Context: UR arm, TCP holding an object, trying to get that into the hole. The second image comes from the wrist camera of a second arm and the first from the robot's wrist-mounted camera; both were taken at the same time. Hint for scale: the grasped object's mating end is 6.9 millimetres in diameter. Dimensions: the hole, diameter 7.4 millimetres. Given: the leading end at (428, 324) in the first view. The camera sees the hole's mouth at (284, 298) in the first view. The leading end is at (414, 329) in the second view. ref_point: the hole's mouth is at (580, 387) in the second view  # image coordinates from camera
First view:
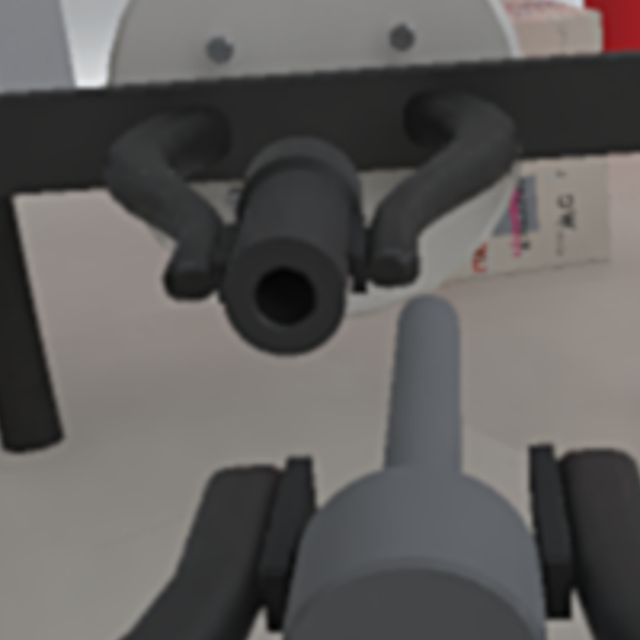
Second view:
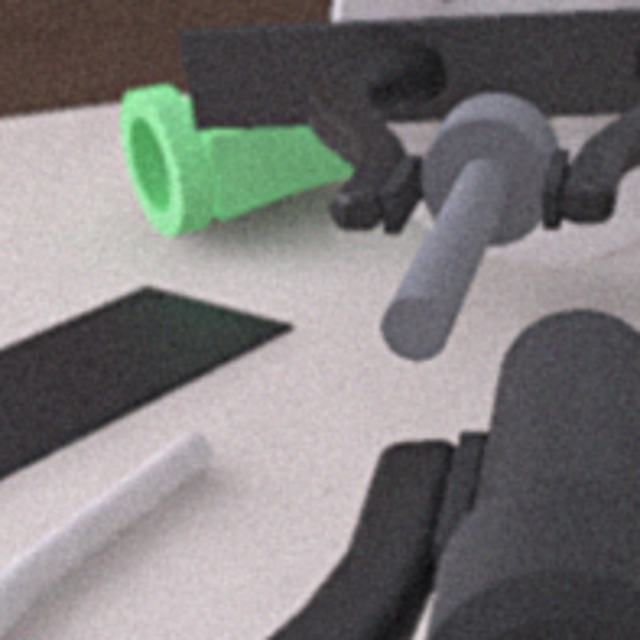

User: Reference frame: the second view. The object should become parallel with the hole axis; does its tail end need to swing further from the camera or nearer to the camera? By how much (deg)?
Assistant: 1° further
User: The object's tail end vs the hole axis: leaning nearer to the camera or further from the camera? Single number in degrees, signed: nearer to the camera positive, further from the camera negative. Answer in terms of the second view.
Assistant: 1
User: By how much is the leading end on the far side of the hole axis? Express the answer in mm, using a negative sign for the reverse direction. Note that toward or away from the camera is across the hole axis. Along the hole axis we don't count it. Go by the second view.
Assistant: 3.7
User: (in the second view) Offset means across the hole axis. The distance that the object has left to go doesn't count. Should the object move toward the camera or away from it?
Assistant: toward
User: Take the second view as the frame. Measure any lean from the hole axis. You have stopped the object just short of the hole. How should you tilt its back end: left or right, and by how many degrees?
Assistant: Left, 3°
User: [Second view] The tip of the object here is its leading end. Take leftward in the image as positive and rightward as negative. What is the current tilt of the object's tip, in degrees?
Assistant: 3°
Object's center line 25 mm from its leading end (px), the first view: (424, 413)
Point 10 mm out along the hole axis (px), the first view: (279, 326)
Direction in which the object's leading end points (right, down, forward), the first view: [0.01, -0.45, 0.89]
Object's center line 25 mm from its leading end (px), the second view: (452, 252)
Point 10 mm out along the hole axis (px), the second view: (582, 346)
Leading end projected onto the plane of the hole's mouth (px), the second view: (394, 388)
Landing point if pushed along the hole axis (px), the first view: (424, 283)
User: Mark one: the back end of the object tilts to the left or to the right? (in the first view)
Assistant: left
